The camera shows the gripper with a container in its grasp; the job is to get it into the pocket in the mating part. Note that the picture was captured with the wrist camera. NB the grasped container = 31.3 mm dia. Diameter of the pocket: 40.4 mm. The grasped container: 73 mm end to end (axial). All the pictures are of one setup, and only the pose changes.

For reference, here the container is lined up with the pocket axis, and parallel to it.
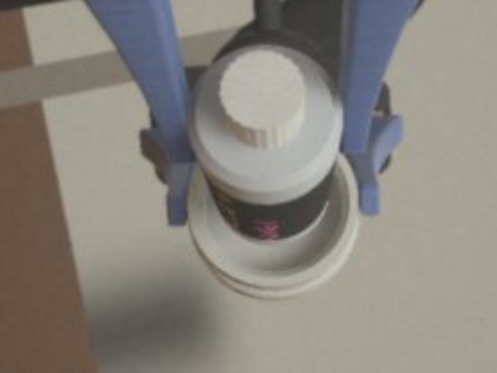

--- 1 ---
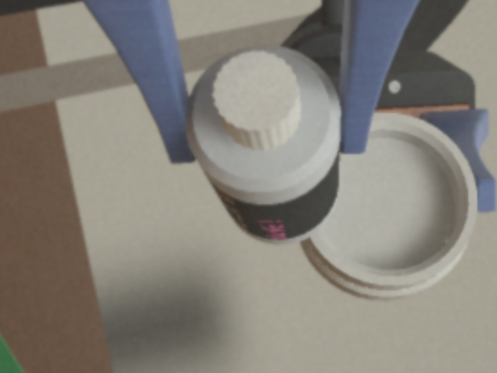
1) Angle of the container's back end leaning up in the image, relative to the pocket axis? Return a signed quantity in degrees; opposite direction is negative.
0
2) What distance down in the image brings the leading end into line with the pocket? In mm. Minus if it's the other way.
1.2
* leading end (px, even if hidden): (281, 189)
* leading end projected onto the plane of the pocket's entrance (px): (281, 192)
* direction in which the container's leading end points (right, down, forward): [0.05, 0.31, 0.95]

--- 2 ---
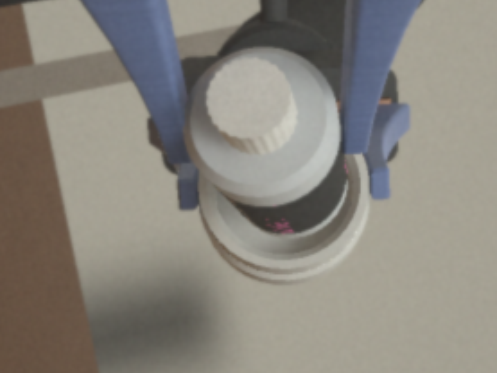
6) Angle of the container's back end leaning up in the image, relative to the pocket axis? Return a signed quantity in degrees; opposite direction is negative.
-3
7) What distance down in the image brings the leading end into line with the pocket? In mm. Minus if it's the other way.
-2.5
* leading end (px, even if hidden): (290, 182)
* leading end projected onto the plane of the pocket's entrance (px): (290, 191)
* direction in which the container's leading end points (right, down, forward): [0.10, 0.27, 0.96]

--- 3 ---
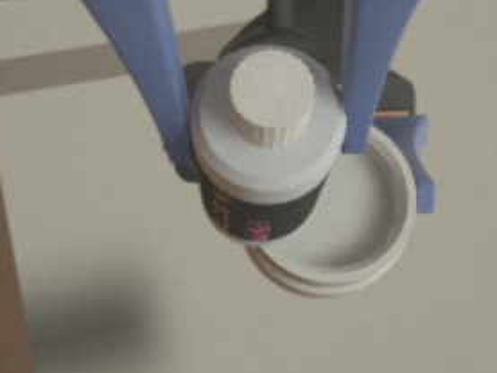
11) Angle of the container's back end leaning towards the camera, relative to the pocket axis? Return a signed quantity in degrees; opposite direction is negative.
0
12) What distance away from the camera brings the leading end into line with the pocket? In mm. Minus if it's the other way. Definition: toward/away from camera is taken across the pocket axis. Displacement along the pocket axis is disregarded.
6.8
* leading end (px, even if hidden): (258, 191)
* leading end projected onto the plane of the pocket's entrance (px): (257, 196)
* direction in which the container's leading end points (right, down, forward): [-0.08, 0.32, 0.94]

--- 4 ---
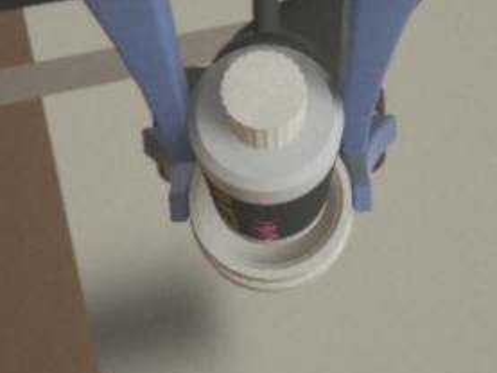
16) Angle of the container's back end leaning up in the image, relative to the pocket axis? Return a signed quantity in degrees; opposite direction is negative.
0
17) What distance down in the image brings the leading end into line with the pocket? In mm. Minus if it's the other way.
-3.5
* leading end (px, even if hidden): (270, 190)
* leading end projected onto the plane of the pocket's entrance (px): (272, 208)
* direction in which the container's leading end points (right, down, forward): [-0.01, 0.32, 0.95]
